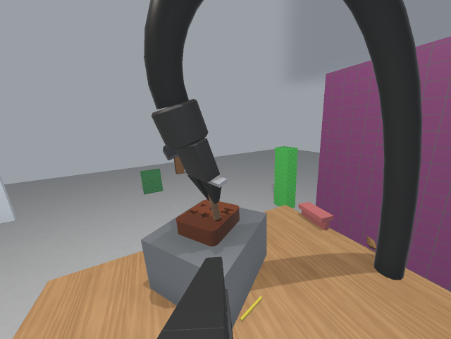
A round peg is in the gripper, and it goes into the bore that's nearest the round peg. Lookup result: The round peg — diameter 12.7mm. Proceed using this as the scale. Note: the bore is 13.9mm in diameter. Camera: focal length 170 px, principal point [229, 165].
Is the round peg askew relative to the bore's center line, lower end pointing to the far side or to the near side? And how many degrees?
Unclear from this view: somewhere between 6° to the near side and 23° to the far side. I'd look again from closer, or from another side.

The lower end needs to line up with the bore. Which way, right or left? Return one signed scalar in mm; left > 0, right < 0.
-2.8

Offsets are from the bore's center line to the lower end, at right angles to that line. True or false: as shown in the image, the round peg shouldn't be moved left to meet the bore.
True

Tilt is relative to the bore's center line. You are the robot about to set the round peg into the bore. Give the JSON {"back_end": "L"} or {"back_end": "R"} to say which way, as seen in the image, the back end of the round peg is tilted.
{"back_end": "L"}

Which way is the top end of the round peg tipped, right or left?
It's tipped left.

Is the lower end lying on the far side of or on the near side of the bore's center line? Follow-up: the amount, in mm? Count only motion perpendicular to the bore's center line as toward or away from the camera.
Unclear from this view: probably between 10.0 mm to the near side and 4.0 mm to the far side. I'd look again from closer, or from another side.
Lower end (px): [216, 217]
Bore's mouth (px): [218, 218]
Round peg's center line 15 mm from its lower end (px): [215, 210]
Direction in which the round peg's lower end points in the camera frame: [0.15, 0.94, 0.31]
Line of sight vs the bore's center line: 60°
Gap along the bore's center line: 3.4 mm
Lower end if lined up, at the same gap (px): [218, 216]
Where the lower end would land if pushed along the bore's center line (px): [217, 219]
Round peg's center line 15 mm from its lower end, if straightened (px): [216, 209]
